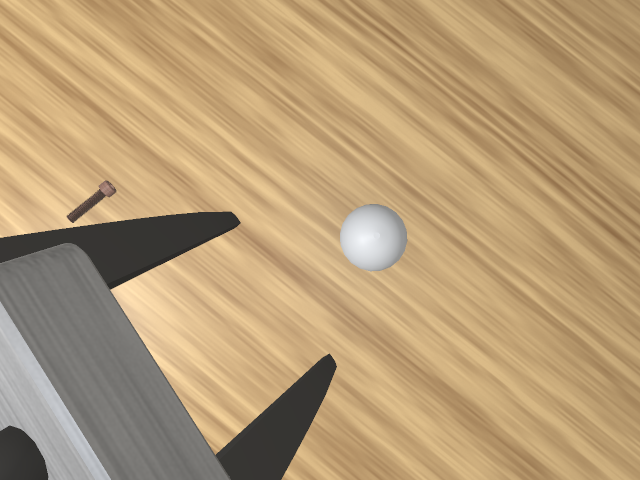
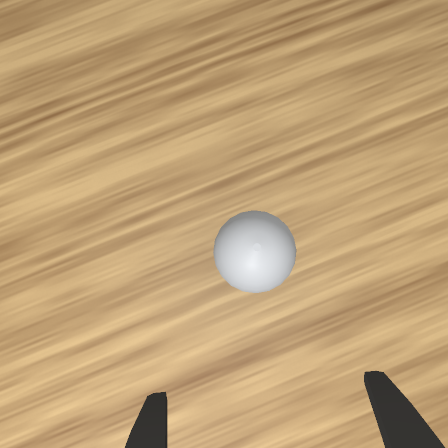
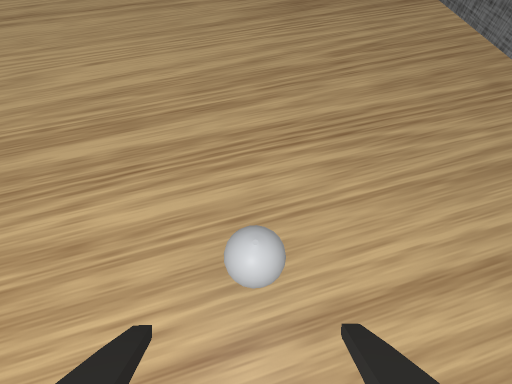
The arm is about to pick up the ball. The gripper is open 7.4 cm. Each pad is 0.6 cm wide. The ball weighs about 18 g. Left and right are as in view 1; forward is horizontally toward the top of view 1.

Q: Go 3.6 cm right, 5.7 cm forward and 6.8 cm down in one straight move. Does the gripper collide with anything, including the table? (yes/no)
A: yes
